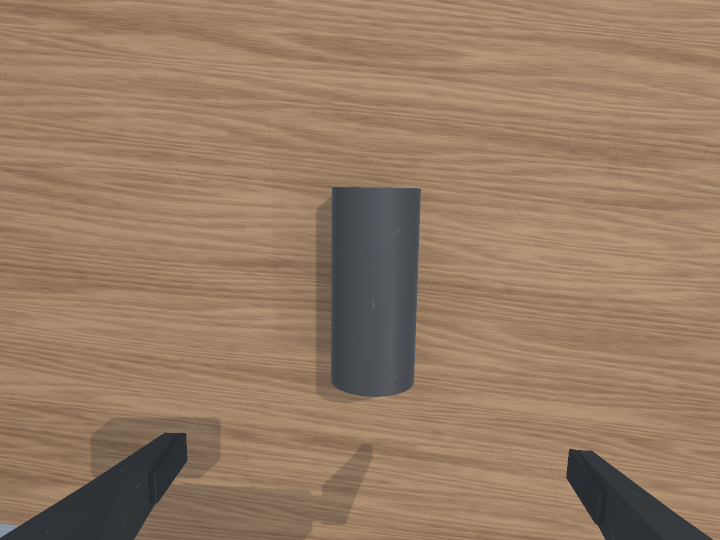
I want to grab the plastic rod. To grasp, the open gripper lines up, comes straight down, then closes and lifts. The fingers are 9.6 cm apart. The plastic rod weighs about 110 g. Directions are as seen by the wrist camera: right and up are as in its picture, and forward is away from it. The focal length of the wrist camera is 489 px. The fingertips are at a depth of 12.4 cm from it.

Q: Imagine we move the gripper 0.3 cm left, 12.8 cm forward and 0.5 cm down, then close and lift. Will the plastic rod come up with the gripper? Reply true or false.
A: true

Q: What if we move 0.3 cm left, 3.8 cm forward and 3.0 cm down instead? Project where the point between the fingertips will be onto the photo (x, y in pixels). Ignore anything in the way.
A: [363, 503]

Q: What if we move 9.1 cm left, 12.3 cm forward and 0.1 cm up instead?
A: [186, 359]

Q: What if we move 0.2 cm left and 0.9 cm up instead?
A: [364, 419]

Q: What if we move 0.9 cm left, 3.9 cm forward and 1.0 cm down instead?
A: [342, 439]

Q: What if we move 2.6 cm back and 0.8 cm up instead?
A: [378, 463]

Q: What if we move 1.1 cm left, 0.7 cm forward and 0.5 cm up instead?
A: [332, 426]

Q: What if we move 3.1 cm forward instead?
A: [371, 417]
